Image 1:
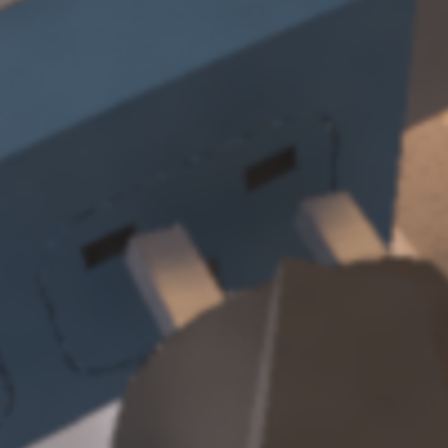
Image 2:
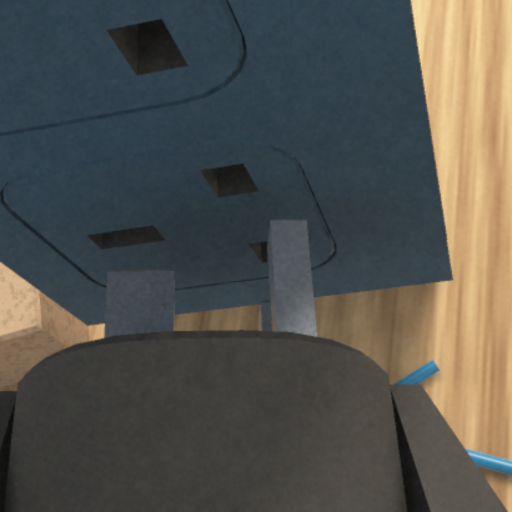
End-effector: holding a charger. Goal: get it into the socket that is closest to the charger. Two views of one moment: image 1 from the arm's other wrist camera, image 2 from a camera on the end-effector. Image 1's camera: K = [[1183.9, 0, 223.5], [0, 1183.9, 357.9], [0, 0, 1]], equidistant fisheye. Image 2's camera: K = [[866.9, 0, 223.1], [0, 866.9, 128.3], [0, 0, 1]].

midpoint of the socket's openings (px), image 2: (181, 229)
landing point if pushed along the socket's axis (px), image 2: (201, 226)
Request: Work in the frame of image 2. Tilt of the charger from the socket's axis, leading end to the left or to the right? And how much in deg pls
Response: 0°
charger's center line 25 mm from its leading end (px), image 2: (205, 487)
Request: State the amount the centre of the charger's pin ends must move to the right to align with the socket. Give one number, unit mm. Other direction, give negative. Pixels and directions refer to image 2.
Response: -3
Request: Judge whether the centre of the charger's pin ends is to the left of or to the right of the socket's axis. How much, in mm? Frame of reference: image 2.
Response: right, 3 mm
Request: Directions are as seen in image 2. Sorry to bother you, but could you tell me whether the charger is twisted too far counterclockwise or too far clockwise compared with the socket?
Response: Clockwise
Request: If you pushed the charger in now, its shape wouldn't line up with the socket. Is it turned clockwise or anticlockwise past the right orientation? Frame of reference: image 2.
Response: It's turned clockwise past it.
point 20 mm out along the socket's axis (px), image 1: (279, 369)
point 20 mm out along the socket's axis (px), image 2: (182, 388)
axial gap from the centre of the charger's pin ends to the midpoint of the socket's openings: 6 mm
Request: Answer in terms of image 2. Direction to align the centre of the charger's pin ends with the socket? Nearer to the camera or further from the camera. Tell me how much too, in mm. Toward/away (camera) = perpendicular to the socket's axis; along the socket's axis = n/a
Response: further, 1 mm
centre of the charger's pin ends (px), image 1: (221, 274)
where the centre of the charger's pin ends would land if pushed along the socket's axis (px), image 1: (197, 238)
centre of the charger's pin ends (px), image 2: (202, 273)
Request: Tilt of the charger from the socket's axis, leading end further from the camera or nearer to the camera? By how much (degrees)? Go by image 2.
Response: further, 4°
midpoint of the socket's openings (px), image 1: (198, 250)
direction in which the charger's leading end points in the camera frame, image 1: [-0.42, -0.77, 0.47]
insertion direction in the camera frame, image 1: [-0.49, -0.75, 0.45]
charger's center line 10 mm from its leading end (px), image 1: (257, 336)
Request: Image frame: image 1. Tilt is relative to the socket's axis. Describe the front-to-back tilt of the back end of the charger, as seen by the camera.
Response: Leaning toward the camera
